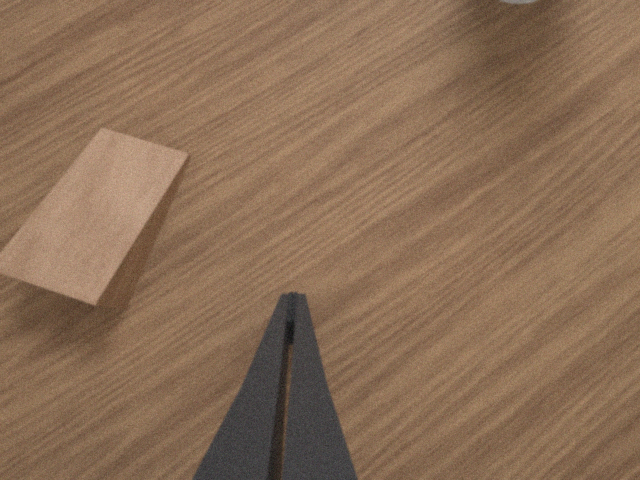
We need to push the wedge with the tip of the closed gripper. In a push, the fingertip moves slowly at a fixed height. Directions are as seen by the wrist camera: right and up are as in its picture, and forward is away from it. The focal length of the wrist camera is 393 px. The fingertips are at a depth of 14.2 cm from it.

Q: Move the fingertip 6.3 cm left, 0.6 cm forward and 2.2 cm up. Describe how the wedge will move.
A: It slides along with almost no turn.
